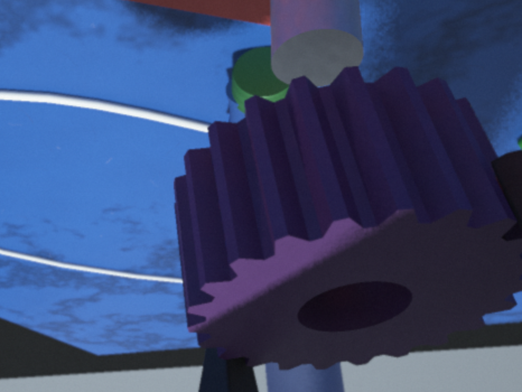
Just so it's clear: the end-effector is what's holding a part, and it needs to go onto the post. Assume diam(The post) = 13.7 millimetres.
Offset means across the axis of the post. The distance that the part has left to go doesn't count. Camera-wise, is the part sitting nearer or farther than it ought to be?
farther
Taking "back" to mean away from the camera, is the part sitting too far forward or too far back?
too far back
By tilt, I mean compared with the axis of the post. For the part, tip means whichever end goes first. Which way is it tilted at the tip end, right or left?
left
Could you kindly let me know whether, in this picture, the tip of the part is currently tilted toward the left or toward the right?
The tip is tilted toward the left.
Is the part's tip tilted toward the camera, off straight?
No.
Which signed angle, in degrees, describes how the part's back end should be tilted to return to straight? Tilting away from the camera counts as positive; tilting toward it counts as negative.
+9°
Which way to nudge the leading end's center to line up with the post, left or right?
Right
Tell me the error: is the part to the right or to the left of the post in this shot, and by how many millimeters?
To the left, 0.7 millimeters
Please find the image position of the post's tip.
[316, 60]
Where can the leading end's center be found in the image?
[317, 181]
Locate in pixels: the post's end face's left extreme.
[271, 66]
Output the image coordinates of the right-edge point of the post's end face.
[363, 53]
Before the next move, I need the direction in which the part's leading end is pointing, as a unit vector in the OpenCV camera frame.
[-0.03, -0.83, 0.55]
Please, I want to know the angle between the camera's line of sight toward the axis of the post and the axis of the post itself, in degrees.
51 degrees
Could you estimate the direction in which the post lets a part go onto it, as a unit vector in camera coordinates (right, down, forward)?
[0.09, -0.92, 0.38]
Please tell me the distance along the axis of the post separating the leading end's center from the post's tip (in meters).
0.0204 m
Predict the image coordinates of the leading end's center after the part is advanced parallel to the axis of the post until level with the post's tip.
[312, 68]
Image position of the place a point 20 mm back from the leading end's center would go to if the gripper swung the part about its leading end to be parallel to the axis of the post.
[323, 313]
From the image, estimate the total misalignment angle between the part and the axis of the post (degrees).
13 degrees
